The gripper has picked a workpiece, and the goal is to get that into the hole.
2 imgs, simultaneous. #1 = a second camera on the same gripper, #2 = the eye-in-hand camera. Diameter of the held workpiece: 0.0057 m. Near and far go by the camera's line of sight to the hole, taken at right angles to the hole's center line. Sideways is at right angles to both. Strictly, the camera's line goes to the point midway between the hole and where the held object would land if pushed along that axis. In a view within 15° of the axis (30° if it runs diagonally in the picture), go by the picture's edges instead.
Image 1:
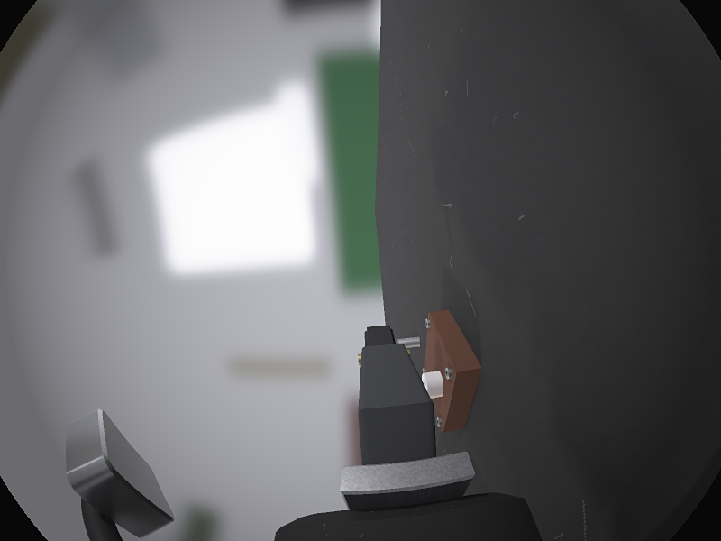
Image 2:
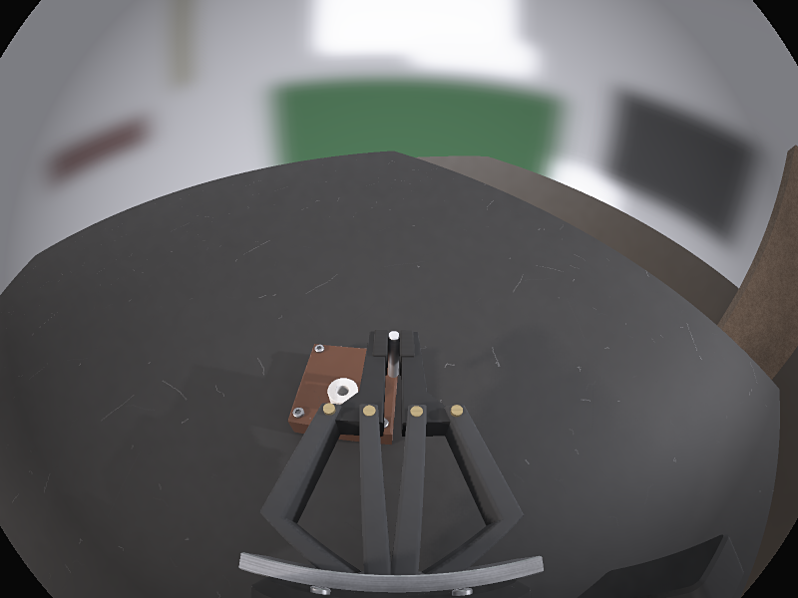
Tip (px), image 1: (419, 341)
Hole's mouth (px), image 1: (424, 386)
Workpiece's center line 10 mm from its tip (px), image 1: (402, 343)
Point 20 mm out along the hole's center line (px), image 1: (391, 390)
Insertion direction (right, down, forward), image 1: [1.00, -0.09, -0.03]
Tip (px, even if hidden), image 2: (393, 374)
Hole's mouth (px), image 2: (342, 389)
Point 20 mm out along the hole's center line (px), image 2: (337, 366)
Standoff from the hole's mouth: 1.6 mm
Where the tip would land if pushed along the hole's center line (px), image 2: (393, 375)
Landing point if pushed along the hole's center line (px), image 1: (422, 341)

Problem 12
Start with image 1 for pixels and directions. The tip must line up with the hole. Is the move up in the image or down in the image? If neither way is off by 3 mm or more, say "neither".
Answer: Down

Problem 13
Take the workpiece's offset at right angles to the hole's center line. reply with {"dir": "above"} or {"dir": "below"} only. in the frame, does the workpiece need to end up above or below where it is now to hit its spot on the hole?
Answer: {"dir": "below"}

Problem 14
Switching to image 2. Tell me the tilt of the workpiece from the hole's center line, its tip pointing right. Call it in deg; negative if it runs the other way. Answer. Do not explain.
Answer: 0
